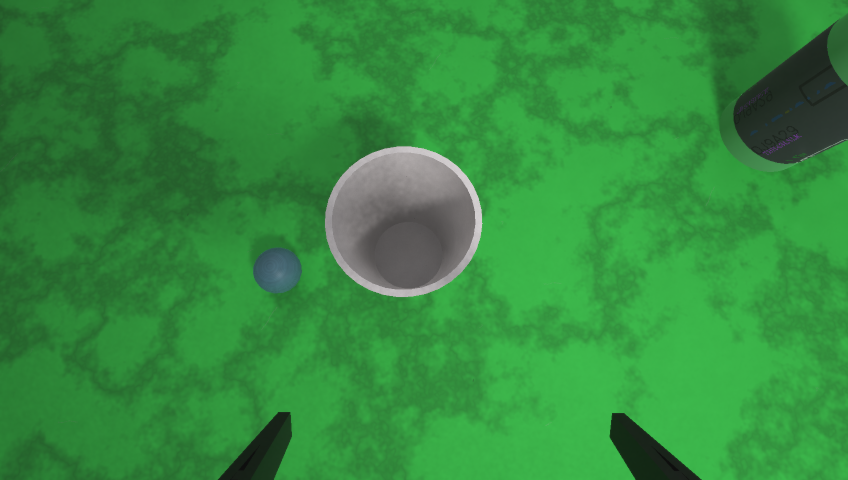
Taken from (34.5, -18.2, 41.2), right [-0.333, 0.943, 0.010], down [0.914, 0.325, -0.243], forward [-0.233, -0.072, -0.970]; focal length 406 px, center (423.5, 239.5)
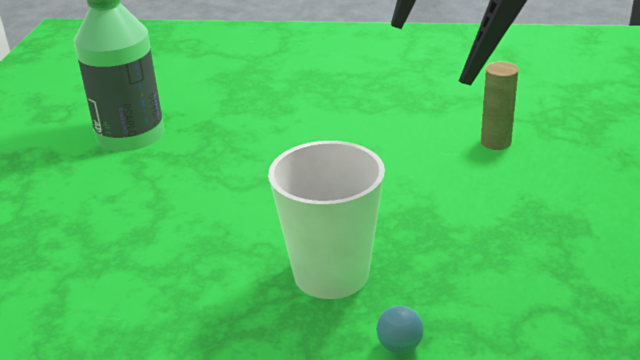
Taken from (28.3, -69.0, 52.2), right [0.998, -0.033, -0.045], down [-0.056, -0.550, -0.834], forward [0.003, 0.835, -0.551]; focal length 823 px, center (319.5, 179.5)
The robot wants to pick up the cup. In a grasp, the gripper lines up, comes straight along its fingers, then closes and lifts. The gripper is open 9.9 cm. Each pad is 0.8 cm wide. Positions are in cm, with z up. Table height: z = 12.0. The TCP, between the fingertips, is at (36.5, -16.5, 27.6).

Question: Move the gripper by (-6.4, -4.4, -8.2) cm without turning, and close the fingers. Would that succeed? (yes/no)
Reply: yes
